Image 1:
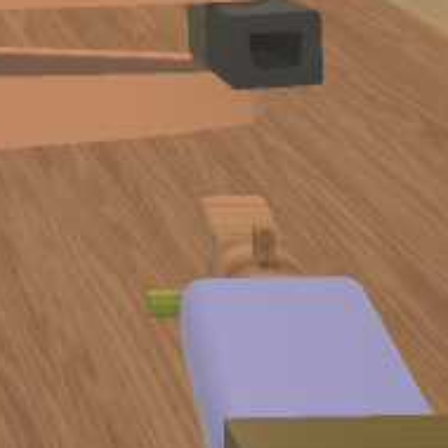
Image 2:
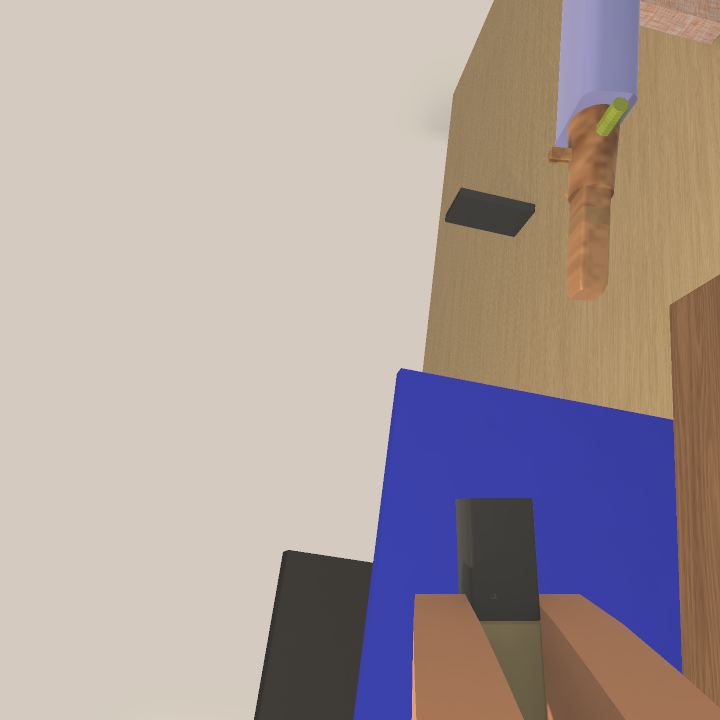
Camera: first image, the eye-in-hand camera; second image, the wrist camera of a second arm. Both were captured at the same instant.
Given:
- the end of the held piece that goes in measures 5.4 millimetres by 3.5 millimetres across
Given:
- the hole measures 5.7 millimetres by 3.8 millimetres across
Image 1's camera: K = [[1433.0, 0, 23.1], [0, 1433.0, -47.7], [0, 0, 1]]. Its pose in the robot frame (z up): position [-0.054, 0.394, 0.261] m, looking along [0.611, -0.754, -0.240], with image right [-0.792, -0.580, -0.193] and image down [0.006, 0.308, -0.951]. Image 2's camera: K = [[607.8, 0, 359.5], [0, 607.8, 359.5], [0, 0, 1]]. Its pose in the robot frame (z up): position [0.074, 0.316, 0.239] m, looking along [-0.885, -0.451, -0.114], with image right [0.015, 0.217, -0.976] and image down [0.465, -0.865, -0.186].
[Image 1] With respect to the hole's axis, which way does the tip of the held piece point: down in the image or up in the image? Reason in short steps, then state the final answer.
Tip at [231, 211]
30 mm back along its center line: [292, 370]
If it were straight, that would be at [327, 326]
The difference has a component of 44.5 px down in the image
At about 14.68 px/mm, that's 44.5 / 14.68 = 3.0 mm
Its rear end leans asin(3.0 / 30) = 6° that way, so its tip points up in the image
Final answer: Up
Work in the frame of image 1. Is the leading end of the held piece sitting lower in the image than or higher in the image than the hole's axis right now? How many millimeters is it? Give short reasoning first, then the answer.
Tip at [231, 211], hole at [276, 50]
Gap along the axis ≈ 23.1 mm
Pushed straight in, it lands at [183, 153]
Its miss has a component of 102.4 px down in the image
Scale that way ≈ 9.59 px/mm
Offset = 102.4 / 9.59 = 10.7 mm
Final answer: Lower, 10.7 mm
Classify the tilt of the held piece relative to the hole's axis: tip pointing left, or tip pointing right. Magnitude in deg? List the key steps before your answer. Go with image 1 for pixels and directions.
Tip at [231, 211]
30 mm back along its center line: [292, 370]
If it were straight, that would be at [327, 326]
The difference has a component of 32.7 px left
At about 14.8 px/mm, that's 32.7 / 14.8 = 2.2 mm
Its rear end leans asin(2.2 / 30) = 4° that way, so its tip points right
Final answer: Right, 4 deg
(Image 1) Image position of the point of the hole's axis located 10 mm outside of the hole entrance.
[301, 65]
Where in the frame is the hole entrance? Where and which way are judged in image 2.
[491, 498]
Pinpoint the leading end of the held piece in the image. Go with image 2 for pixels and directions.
[586, 295]
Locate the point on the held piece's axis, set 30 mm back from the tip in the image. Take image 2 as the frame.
[595, 64]
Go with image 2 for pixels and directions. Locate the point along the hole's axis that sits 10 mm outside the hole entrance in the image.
[487, 418]
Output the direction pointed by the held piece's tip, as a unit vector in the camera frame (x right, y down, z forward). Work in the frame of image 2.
[-0.10, 0.98, -0.16]
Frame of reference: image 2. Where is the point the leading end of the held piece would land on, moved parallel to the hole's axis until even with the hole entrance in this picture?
[605, 497]
